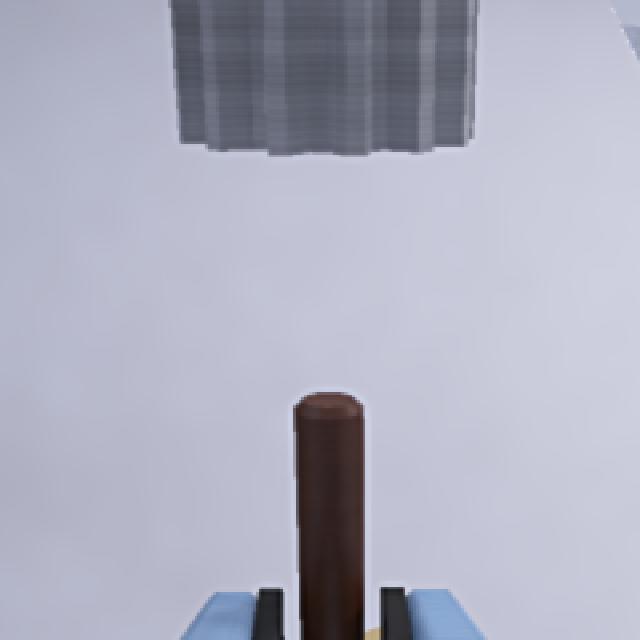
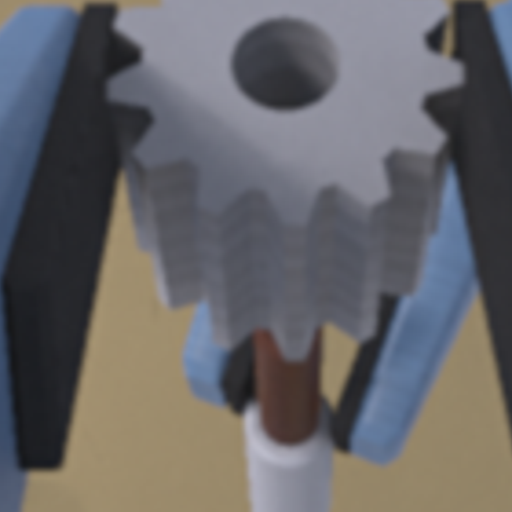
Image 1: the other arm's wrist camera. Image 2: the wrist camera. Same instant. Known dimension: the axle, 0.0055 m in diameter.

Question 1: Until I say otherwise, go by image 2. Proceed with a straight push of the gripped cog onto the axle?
Yes. It's lined up and straight, so slide it straight on.
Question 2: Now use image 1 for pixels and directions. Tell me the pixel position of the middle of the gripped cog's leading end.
[326, 138]
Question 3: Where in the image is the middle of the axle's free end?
[328, 399]
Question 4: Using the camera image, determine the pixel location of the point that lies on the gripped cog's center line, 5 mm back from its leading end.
[325, 59]
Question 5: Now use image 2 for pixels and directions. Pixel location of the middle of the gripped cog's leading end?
[287, 218]
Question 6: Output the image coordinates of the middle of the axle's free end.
[288, 323]
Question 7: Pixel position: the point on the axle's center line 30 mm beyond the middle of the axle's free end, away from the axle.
[286, 142]
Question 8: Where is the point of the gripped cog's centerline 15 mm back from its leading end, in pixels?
[286, 110]
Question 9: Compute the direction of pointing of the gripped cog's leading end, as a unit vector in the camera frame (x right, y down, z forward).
[-0.04, 0.49, 0.87]
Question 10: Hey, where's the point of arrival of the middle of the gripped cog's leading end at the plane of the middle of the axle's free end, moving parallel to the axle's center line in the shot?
[288, 321]
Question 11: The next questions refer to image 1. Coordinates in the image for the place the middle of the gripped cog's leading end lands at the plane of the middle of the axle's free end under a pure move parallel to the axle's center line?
[330, 399]
